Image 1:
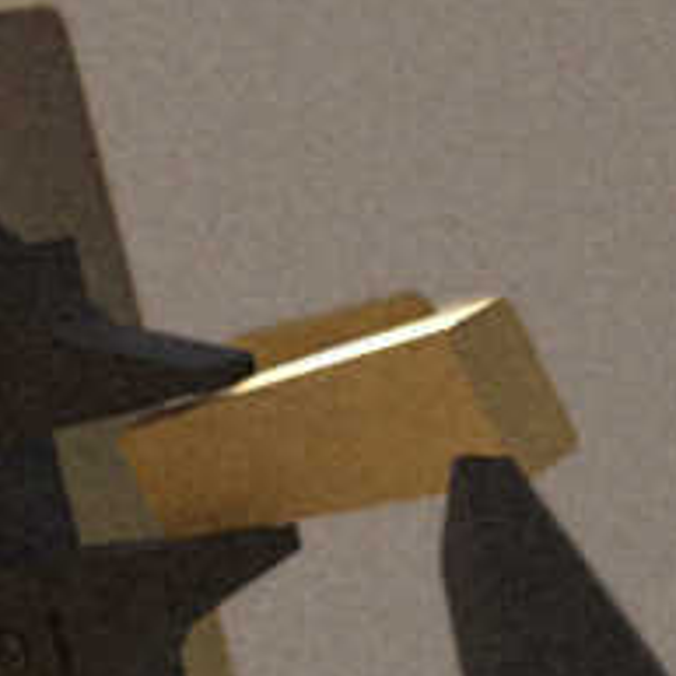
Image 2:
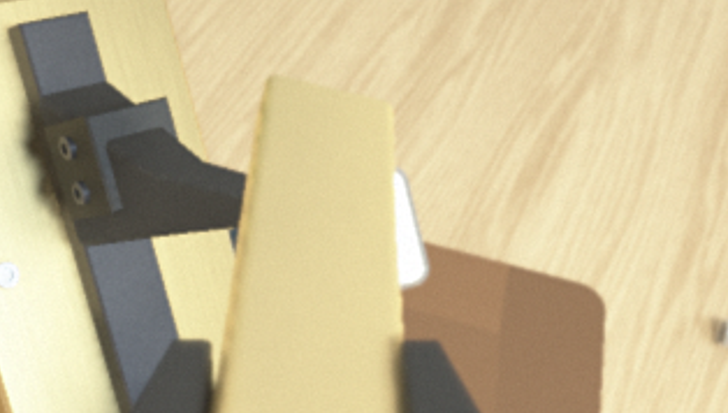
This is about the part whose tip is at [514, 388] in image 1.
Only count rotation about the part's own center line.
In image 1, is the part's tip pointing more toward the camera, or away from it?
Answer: toward

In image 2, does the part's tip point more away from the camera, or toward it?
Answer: away

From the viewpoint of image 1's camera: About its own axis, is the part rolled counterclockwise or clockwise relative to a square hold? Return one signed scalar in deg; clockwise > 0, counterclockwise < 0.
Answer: -13
